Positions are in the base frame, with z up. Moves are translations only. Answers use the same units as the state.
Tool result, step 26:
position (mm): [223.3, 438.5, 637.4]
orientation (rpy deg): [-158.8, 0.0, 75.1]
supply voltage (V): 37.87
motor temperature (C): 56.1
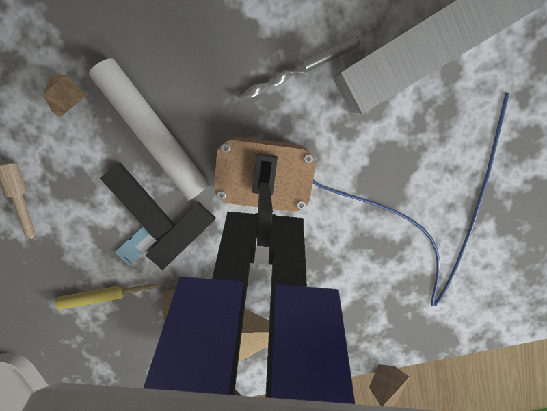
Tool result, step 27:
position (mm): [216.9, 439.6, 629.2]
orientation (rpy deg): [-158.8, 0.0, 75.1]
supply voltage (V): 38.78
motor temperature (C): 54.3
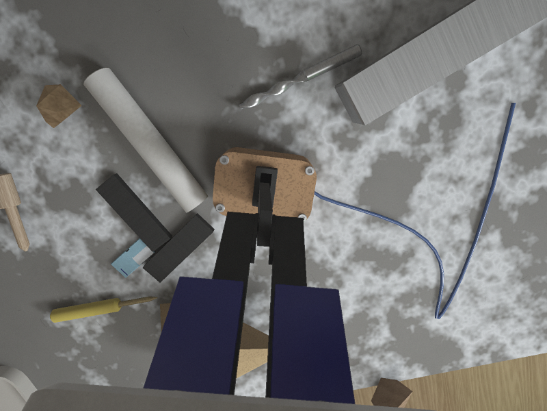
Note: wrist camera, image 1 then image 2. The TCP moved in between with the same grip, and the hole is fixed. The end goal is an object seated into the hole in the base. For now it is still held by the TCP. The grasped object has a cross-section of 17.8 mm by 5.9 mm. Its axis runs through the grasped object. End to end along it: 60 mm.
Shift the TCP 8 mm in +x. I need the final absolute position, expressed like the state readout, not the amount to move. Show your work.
Now at [216.9, 439.6, 629.2]
Move by [8.0, 0.0, 0.0]
x: 216.9 + 8.0 = 224.9
y: 439.6 + 0.0 = 439.6
z: 629.2 + 0.0 = 629.2
=> [224.9, 439.6, 629.2]

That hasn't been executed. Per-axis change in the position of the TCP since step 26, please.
[-6.4, 1.1, -8.2]
